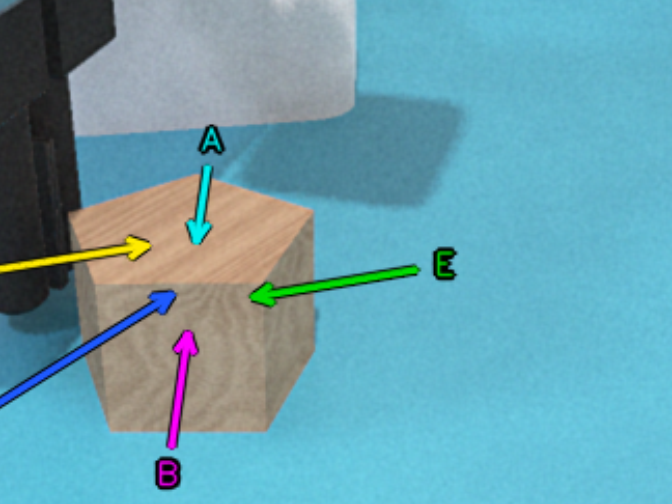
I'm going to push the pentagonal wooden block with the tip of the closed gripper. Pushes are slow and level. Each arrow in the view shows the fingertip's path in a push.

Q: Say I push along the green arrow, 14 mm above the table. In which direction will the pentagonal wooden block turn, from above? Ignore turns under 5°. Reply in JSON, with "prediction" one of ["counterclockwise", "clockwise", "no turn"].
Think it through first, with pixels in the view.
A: The push goes from (415, 269) to (254, 297).
In the view, it goes mostly left.
The center of mass is at (191, 303).
The push's line passes through the center of mass.
Pushing left, through the center of mass, slides it with almost no turn.
Answer: {"prediction": "no turn"}
